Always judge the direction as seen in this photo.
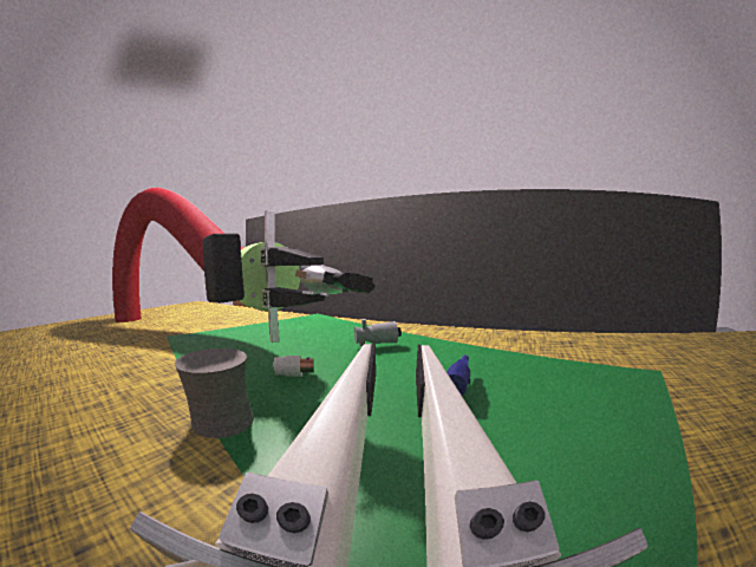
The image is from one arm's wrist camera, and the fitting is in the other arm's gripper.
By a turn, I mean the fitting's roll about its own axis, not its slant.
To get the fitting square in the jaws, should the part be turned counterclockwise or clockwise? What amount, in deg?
16 degrees counterclockwise
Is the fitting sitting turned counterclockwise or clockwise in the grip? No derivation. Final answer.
clockwise
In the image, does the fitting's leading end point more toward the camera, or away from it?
toward
